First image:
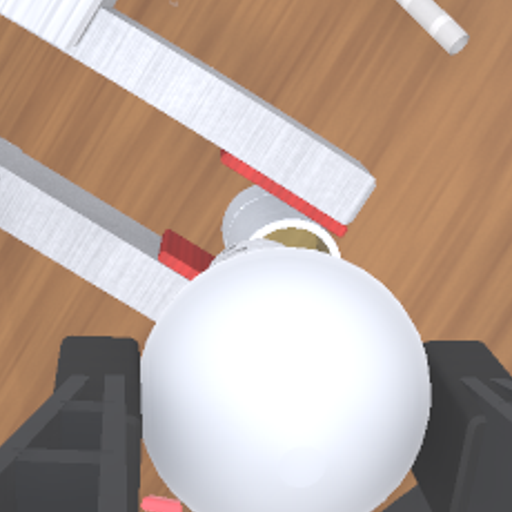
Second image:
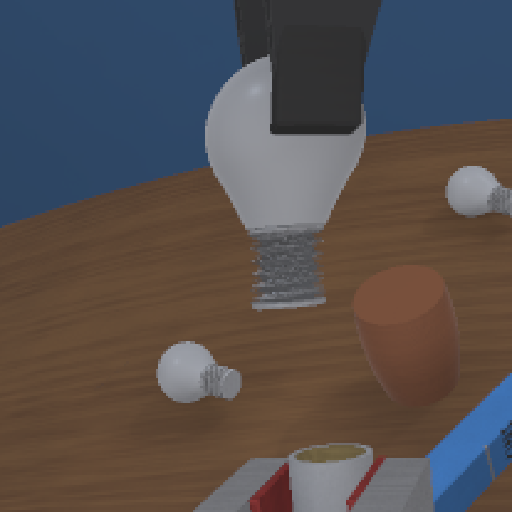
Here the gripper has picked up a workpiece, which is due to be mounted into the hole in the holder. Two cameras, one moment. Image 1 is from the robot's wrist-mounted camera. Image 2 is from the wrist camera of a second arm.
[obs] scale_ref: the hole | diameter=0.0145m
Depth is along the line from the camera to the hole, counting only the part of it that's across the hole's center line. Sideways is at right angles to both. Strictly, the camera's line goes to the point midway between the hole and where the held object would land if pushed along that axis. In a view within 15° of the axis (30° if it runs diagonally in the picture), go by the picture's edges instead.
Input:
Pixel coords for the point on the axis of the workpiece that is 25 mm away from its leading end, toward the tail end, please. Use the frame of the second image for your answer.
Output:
[285, 164]
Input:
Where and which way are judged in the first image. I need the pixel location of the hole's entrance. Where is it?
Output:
[289, 270]
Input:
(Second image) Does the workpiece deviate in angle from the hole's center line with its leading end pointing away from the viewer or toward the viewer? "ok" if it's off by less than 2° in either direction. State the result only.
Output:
away
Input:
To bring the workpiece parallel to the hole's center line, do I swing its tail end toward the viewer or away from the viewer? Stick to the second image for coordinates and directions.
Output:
away
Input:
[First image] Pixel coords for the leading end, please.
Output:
[255, 288]
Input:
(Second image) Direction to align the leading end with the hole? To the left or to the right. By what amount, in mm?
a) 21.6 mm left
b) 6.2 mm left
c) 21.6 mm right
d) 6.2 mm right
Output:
d
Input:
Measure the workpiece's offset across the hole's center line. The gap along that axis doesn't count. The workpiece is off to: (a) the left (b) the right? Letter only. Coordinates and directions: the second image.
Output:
a
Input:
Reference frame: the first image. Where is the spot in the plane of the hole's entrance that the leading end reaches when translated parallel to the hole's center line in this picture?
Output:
[230, 221]
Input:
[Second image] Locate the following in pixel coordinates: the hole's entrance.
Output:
[330, 453]
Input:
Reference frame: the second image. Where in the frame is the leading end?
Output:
[289, 305]
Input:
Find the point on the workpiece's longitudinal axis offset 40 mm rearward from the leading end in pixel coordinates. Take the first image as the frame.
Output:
[294, 438]
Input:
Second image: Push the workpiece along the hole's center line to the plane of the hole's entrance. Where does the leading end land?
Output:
[299, 469]
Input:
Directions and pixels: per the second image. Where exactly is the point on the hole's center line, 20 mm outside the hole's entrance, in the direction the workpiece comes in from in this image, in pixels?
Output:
[324, 352]
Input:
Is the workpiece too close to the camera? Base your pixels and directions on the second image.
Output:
Yes.
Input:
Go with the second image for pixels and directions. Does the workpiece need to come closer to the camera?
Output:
No.
